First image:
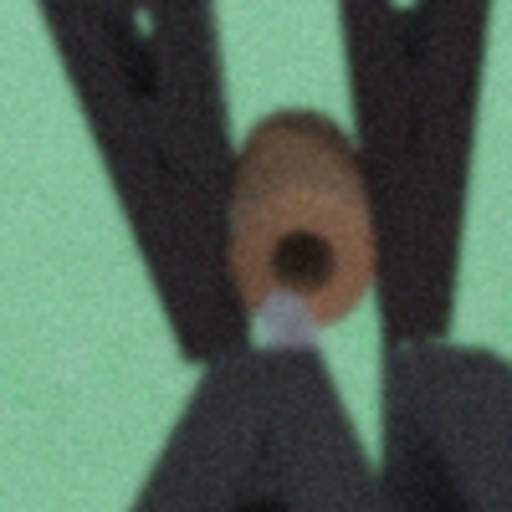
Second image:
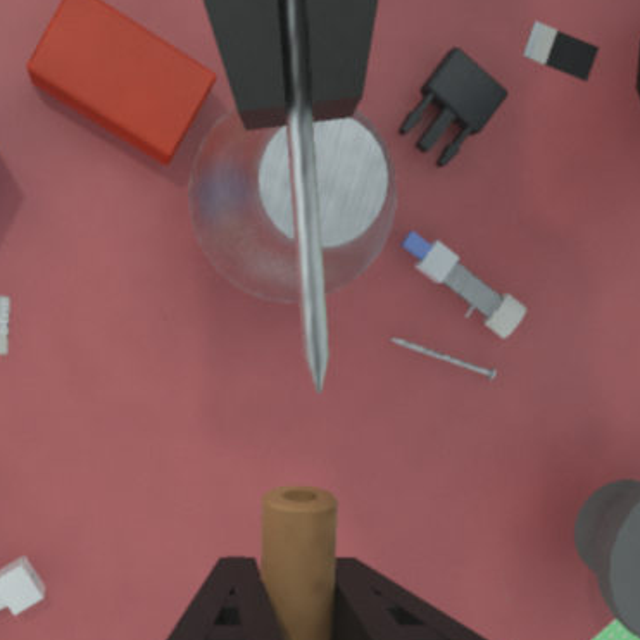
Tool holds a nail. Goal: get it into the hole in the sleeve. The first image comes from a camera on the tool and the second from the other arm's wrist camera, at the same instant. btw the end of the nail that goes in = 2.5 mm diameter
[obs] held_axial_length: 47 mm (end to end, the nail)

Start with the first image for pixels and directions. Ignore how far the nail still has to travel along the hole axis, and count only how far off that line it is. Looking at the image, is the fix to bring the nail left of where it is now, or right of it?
The fix is to bring it right.
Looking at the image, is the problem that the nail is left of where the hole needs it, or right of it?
It's left of it.
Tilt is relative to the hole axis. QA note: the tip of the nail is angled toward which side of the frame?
Left
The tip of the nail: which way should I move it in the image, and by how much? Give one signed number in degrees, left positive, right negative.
-6°
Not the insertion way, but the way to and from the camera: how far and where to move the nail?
1.6 mm farther from the camera
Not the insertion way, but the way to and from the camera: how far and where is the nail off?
1.6 mm too close to the camera
